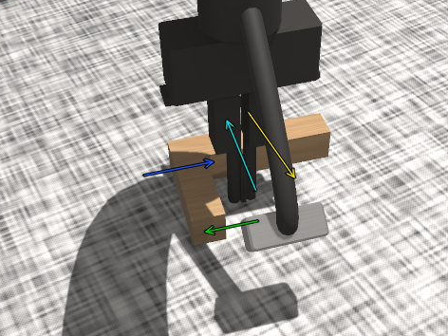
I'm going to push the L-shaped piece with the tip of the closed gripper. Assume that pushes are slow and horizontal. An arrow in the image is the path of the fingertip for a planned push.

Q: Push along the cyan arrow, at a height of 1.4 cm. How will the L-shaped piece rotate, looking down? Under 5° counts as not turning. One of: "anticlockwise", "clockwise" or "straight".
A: anticlockwise
